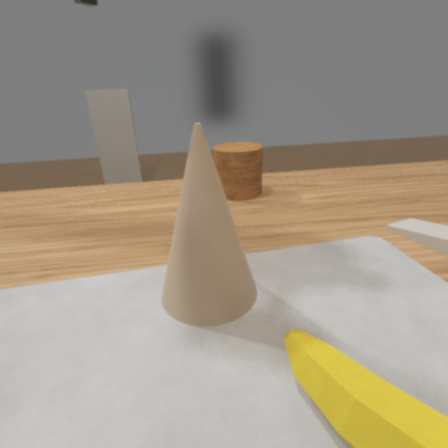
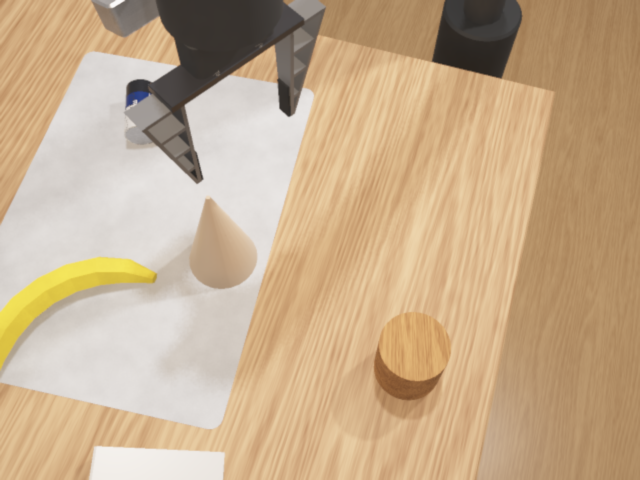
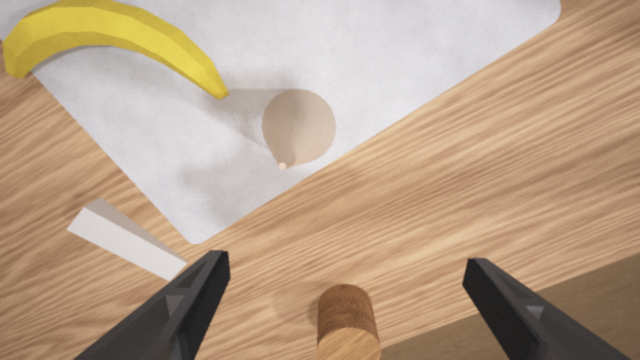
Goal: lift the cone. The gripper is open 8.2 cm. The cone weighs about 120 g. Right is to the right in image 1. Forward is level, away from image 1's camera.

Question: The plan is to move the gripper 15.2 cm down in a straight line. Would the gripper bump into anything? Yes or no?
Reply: Yes
